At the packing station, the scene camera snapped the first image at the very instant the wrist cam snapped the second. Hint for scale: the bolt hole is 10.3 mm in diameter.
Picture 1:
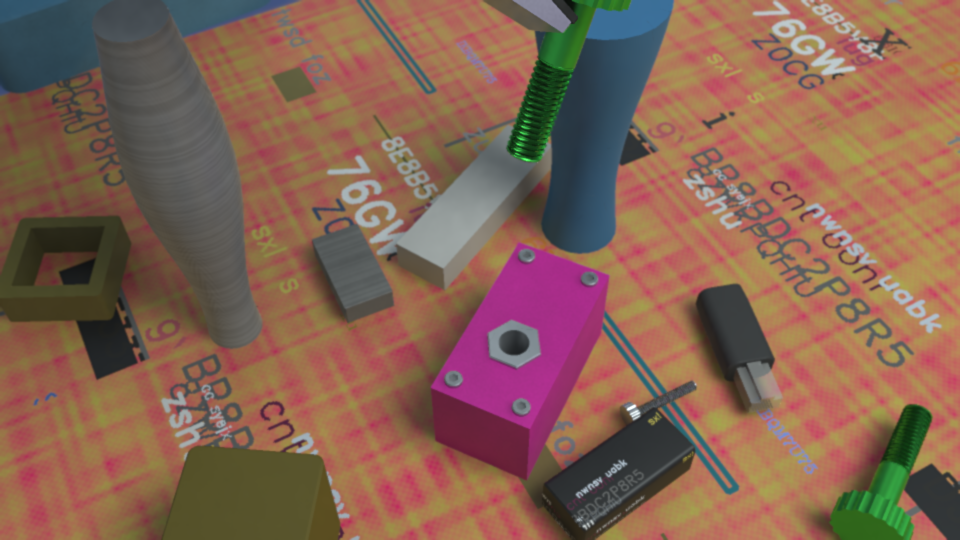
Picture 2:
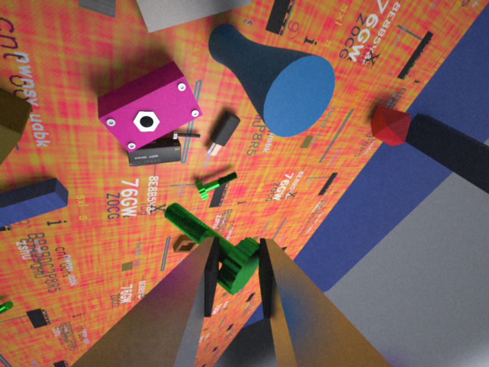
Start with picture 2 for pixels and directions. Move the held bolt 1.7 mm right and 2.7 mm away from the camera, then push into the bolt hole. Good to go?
Not yet. That move goes the wrong way. Swing the held bolt's back end 26.4 degrees left, pivoting on its tip. Shift the held bolt 1.7 mm right and 2.7 mm toward the camera. Then push it straight in.
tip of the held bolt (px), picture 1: [523, 153]
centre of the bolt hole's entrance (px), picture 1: [513, 342]
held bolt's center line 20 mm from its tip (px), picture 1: [548, 83]
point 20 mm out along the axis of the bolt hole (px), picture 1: [515, 306]
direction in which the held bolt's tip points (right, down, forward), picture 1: [-0.29, 0.82, 0.49]
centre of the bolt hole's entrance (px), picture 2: [146, 121]
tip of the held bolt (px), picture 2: [171, 210]
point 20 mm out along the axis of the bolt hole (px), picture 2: [151, 135]
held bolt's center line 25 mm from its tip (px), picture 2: [204, 236]
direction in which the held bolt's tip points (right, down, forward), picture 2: [-0.78, -0.45, 0.44]
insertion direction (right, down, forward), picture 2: [-0.42, -0.65, 0.63]
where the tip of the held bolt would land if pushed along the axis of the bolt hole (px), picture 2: [145, 125]
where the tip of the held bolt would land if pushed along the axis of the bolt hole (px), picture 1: [516, 350]
